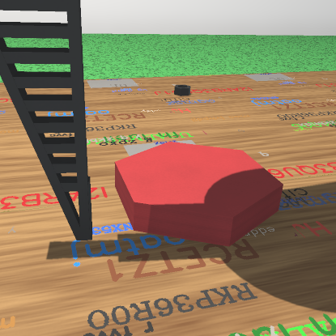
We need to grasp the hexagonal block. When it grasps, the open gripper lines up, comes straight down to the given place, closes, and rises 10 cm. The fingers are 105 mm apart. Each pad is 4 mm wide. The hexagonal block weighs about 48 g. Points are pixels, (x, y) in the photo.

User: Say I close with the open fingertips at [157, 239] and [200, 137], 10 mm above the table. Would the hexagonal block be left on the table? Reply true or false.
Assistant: false
